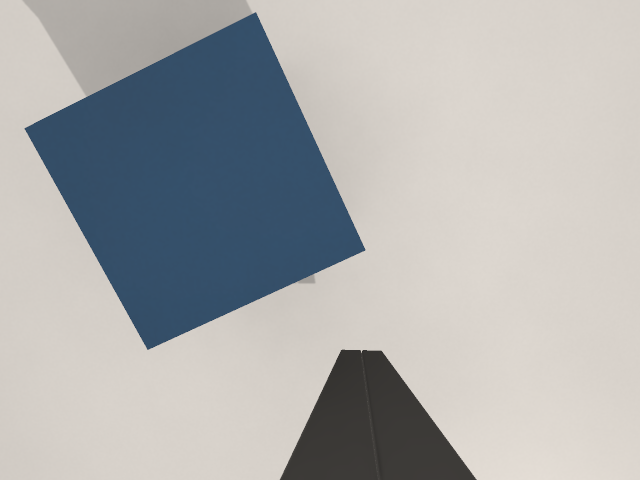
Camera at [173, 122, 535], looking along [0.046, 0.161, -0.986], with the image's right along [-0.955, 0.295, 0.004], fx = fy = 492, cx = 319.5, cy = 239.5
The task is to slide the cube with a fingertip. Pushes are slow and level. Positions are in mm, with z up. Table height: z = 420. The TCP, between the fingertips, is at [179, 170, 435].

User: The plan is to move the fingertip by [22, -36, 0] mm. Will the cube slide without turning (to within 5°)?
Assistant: No
